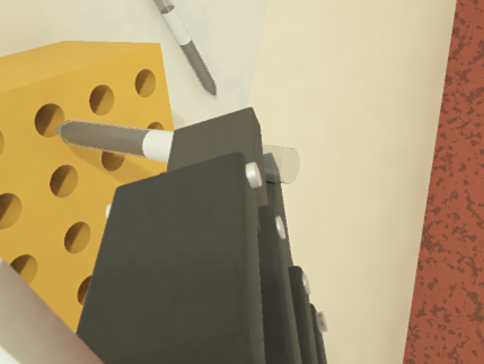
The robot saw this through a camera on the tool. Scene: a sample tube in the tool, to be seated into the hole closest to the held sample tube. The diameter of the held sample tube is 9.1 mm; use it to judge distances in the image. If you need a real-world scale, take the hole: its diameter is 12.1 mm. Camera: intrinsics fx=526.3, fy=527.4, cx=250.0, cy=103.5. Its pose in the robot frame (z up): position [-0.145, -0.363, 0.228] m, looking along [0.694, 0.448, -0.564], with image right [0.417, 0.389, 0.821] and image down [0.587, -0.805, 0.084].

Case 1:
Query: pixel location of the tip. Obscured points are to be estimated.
(57, 129)
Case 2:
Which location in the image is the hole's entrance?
(50, 120)
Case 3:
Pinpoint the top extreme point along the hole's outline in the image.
(53, 103)
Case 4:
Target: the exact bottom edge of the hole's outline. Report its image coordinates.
(46, 137)
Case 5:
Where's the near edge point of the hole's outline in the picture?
(34, 117)
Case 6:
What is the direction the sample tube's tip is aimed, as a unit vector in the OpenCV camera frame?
[-0.81, -0.07, 0.58]
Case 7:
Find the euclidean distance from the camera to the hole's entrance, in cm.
19.8 cm
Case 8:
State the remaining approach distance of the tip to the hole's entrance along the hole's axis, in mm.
1 mm
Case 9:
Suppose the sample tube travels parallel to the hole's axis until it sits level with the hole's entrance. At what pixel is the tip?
(55, 129)
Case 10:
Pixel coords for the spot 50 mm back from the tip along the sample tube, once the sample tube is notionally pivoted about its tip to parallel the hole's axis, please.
(160, 148)
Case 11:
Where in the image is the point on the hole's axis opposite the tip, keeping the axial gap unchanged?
(52, 120)
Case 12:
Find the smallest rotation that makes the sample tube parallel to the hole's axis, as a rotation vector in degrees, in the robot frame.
[0, 1, 0]
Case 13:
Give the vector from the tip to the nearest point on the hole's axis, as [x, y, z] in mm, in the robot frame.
[-4.0, 1.2, 0.0]
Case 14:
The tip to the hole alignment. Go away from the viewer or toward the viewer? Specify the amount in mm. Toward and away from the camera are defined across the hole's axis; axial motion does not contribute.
Toward, 3 mm
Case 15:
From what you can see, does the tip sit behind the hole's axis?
Yes
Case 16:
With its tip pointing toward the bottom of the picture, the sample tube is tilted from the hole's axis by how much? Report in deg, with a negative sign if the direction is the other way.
1
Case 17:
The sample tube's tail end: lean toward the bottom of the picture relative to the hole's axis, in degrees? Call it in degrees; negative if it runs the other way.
-1
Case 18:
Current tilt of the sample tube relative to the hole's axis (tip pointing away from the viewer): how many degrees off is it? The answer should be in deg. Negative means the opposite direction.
1
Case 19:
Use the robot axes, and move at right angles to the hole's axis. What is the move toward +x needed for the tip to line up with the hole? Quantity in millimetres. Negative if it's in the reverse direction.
-4
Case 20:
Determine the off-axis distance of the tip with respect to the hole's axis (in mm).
4 mm
